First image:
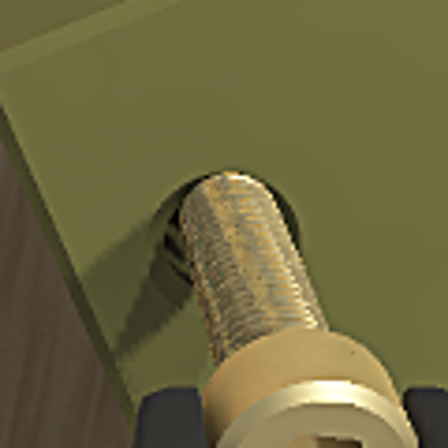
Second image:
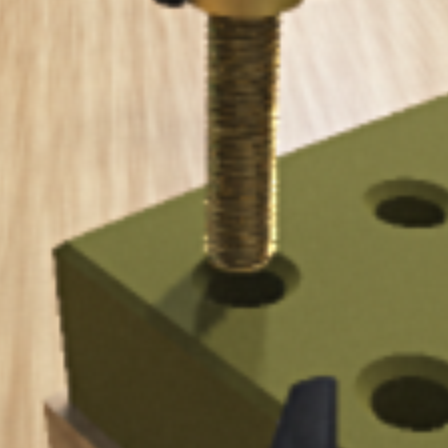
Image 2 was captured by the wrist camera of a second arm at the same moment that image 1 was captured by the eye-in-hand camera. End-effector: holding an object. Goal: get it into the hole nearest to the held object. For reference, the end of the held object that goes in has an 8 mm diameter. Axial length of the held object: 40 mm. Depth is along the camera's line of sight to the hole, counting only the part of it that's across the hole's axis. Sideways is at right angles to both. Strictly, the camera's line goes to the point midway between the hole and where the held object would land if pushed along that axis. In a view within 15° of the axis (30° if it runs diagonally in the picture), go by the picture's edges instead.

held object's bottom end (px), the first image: (227, 218)
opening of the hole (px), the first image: (223, 247)
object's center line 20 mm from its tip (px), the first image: (266, 330)
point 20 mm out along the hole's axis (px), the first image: (261, 352)
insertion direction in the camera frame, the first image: [0.00, -0.45, 0.89]
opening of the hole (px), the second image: (246, 276)
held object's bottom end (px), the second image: (239, 254)
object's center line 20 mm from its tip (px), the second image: (241, 101)
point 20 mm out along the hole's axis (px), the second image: (247, 119)
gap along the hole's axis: 0.12 cm
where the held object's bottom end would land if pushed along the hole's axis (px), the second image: (239, 263)
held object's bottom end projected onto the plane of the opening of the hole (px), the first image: (225, 213)

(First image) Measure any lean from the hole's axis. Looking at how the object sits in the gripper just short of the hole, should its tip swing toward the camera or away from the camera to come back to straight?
Its tip should swing 2° away from the camera.

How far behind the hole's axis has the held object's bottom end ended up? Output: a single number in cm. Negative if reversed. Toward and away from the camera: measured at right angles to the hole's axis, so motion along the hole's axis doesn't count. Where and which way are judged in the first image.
-0.27

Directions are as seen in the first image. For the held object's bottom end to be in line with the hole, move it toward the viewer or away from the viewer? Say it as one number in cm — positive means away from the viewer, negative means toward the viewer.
0.27

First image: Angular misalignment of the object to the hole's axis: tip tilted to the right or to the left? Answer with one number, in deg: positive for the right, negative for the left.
1
